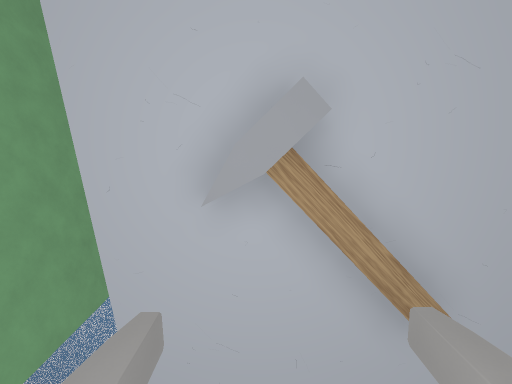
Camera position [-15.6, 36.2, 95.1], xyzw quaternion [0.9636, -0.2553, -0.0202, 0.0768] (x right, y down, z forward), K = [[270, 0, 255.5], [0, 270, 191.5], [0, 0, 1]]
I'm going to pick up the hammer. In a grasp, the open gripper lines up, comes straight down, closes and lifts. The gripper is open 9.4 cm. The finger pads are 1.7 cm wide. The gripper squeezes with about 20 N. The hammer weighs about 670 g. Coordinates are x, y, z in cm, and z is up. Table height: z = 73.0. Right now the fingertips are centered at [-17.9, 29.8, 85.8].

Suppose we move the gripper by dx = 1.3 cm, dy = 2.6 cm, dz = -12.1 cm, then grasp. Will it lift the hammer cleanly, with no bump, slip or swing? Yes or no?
No

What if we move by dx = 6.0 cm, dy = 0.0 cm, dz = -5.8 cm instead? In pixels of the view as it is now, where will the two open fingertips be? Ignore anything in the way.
[283, 216] and [447, 213]

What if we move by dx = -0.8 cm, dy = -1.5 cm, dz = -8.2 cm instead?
[204, 273] and [340, 270]
